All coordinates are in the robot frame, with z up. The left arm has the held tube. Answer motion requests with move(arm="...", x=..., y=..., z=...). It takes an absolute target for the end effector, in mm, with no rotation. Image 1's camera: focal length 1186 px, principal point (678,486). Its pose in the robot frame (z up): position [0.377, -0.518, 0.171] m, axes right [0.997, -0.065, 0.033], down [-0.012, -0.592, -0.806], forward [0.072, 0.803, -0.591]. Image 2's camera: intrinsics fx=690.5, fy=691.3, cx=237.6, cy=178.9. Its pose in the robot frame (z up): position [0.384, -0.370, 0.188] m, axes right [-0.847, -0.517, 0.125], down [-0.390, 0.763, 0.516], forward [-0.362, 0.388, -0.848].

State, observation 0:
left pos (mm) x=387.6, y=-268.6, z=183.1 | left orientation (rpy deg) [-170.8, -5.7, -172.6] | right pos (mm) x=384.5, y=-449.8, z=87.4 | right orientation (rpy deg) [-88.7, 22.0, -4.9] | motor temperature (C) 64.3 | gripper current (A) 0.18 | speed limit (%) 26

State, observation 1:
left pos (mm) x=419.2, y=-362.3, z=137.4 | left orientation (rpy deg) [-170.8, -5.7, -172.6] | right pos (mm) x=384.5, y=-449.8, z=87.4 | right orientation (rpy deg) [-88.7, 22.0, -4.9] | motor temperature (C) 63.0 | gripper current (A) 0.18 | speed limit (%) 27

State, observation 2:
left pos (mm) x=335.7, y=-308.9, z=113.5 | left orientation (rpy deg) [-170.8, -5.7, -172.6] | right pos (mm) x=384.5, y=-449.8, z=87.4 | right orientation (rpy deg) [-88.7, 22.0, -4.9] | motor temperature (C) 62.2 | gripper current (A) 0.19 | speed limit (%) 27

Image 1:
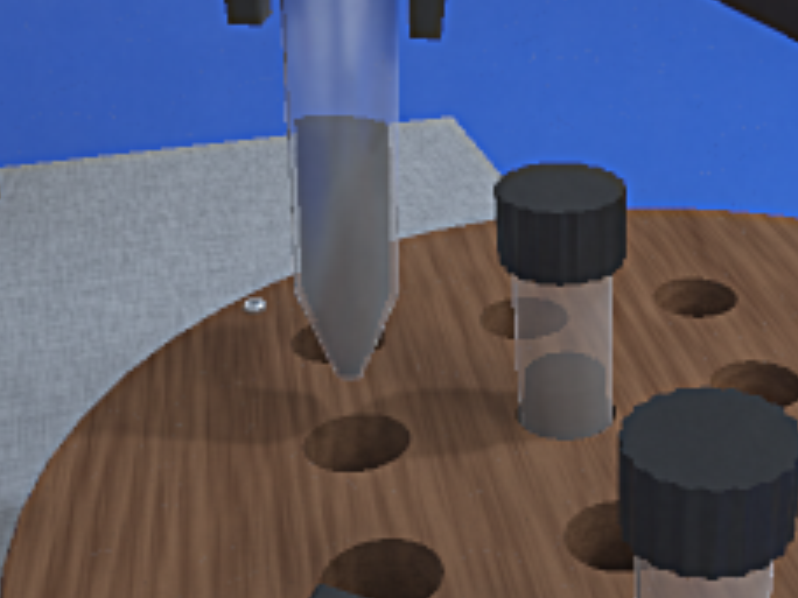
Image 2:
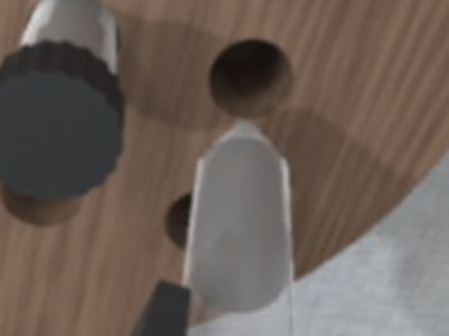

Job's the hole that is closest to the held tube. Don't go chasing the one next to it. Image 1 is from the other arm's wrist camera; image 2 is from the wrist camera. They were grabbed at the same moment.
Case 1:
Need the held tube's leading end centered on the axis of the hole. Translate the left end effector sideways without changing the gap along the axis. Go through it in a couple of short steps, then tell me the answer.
Now at x=335.7, y=-308.9, z=113.5
Move by x=1.6, y=-8.0, z=0.0
x: 335.7 + 1.6 = 337.3
y: -308.9 - 8.0 = -316.9
z: 113.5 + 0.0 = 113.5
So: move(arm="left", x=337.3, y=-316.9, z=113.5)
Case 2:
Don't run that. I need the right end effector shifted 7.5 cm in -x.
move(arm="right", x=309.5, y=-449.8, z=87.4)
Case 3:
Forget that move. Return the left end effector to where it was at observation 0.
move(arm="left", x=387.6, y=-268.6, z=183.1)
